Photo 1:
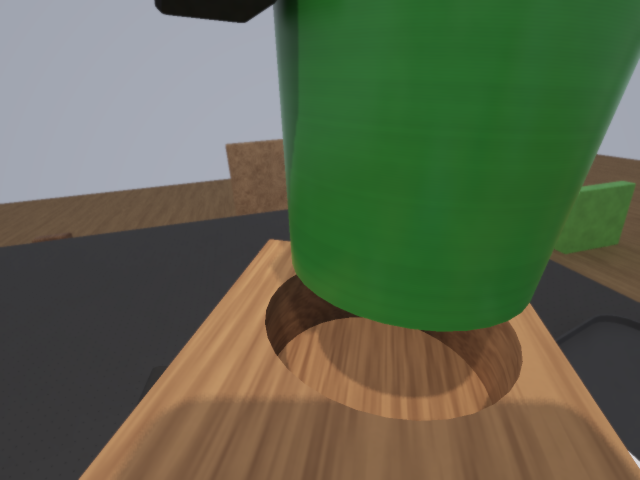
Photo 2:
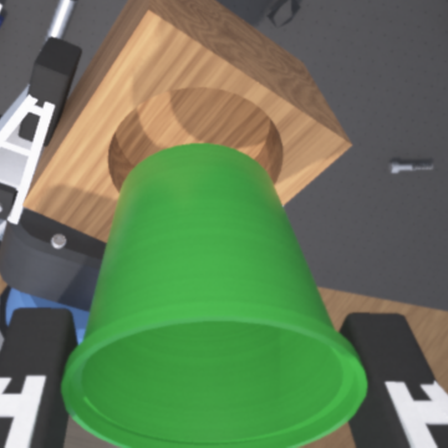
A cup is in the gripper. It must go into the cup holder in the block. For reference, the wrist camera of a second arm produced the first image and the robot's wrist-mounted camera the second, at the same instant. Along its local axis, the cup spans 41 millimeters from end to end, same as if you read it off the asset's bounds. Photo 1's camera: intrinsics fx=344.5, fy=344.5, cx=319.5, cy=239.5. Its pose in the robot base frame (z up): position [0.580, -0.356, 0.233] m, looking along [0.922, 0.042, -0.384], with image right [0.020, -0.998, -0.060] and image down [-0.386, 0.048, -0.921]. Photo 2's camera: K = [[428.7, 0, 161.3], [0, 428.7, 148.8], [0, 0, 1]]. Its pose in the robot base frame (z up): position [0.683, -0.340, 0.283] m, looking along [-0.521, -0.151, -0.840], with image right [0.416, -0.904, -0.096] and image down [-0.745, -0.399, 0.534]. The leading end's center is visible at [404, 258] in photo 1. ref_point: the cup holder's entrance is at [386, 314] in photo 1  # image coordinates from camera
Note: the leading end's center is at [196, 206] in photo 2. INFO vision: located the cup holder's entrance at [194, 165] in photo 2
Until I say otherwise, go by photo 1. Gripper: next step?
It's lined up and straight, so guide it straight in.
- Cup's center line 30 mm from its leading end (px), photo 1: [439, 32]
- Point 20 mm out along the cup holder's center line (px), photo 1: [402, 203]
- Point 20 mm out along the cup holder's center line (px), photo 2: [199, 226]
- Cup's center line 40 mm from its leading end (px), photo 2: [211, 399]
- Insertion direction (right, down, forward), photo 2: [0.01, -0.59, 0.81]
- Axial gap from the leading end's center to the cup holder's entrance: 11.9 mm
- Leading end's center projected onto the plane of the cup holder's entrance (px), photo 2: [194, 172]
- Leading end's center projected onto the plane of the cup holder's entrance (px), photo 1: [394, 322]
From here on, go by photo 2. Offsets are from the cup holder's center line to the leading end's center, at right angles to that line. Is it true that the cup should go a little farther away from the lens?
No
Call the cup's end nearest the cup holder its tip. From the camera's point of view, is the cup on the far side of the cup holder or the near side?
The far side
